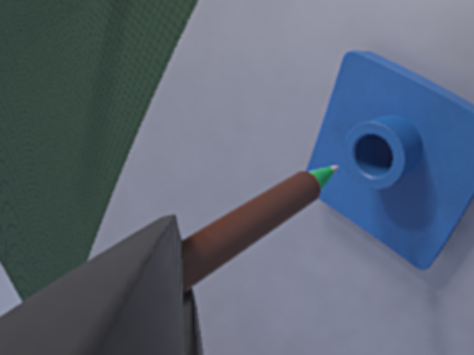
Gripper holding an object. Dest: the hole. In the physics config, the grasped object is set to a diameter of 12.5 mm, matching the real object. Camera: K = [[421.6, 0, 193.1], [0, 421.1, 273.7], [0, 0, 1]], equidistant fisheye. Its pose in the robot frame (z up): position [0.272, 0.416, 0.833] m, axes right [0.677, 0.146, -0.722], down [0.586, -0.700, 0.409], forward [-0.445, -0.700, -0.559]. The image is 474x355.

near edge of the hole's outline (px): (389, 148)
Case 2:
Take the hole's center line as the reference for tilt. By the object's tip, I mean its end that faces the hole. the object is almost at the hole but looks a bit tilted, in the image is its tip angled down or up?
its tip is angled up.
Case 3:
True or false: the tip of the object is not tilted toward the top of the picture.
False
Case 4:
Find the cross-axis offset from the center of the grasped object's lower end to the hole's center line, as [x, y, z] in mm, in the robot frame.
[4.7, 2.2, 0.0]
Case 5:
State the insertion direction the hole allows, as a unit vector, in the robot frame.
[0.00, 0.00, -1.00]
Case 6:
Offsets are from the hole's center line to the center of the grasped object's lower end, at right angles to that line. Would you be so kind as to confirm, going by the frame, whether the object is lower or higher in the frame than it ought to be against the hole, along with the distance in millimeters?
Higher, 2.4 mm
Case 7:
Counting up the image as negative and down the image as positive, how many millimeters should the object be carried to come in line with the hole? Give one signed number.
+2.4 mm
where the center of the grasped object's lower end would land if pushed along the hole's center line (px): (362, 155)
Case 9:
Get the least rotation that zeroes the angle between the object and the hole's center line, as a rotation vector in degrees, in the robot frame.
[-4, -2, 0]
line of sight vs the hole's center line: 27.0°
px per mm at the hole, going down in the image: 2.2
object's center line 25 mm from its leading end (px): (305, 186)
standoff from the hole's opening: 0.0249 m
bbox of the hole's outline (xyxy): [353, 135, 392, 177]
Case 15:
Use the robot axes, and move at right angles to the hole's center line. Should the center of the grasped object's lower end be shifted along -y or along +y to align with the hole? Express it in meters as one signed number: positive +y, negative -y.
0.0022
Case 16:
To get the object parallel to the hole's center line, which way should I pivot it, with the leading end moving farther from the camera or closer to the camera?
farther
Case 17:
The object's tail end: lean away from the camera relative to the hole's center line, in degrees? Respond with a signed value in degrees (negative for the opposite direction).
1.5
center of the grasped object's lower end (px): (337, 166)
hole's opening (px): (372, 156)
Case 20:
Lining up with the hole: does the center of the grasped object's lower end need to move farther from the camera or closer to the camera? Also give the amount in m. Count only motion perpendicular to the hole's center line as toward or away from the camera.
0.0046 m closer
